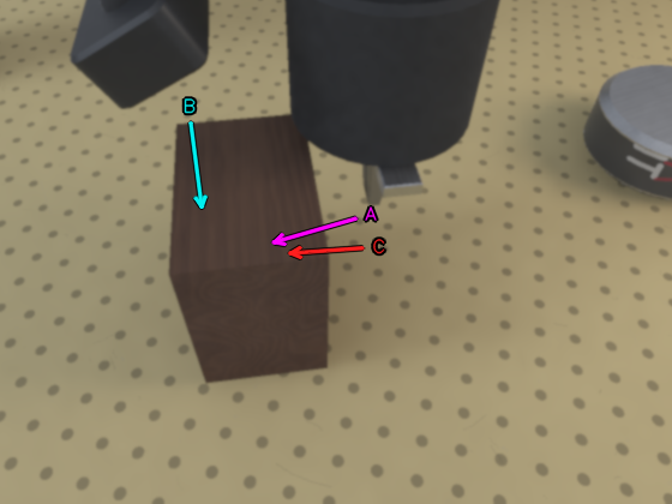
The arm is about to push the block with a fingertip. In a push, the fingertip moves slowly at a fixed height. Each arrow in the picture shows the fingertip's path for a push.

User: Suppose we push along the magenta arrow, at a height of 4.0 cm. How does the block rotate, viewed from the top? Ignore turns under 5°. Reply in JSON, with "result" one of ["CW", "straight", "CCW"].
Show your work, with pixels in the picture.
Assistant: The push goes from [355, 218] to [274, 242].
In the picture, it goes mostly left.
The center of mass is at [254, 249].
The push's line passes through the center of mass.
Pushing left, through the center of mass, slides it with almost no turn.
Answer: {"result": "straight"}
